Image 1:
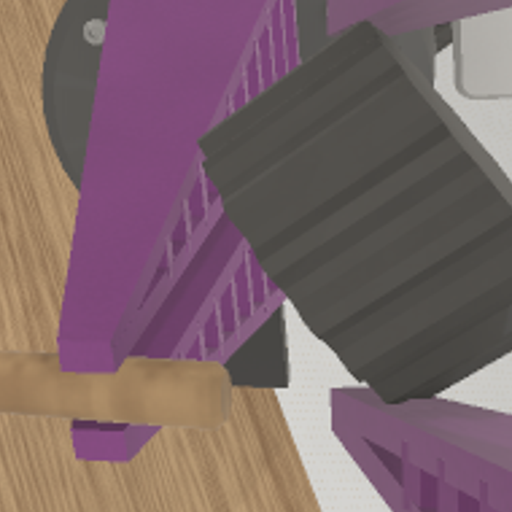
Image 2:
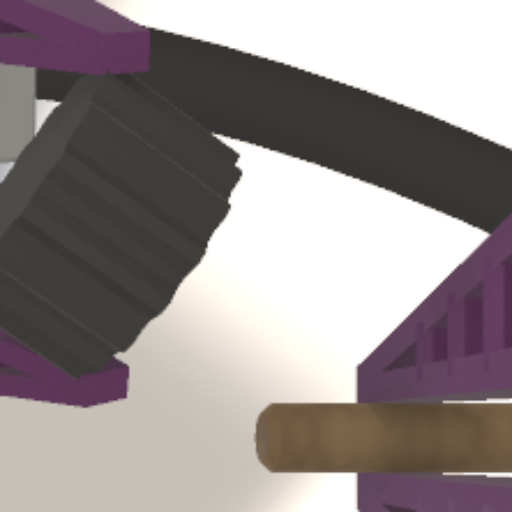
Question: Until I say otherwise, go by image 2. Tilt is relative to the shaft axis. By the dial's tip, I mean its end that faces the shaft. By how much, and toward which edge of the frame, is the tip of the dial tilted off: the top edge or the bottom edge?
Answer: 33° toward the bottom edge

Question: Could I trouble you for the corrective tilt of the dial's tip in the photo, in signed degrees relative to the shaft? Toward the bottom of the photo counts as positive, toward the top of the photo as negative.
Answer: -33°

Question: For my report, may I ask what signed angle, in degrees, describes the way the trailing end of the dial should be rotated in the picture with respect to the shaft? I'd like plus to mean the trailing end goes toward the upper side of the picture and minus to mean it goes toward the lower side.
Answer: -33°

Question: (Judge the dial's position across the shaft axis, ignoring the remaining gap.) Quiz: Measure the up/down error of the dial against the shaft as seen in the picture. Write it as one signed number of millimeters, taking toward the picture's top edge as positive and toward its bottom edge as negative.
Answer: +21.1 mm

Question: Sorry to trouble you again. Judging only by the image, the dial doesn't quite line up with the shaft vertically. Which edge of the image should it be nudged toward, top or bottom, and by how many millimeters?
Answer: Bottom, 21.1 mm

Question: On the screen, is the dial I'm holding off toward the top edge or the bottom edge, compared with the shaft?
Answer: top

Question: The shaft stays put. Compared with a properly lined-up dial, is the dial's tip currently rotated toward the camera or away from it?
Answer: The tip is rotated 11° away from the camera.

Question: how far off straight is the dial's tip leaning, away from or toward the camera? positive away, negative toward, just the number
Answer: +11°

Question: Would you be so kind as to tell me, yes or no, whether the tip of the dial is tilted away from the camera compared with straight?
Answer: Yes

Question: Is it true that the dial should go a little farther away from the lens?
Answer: No
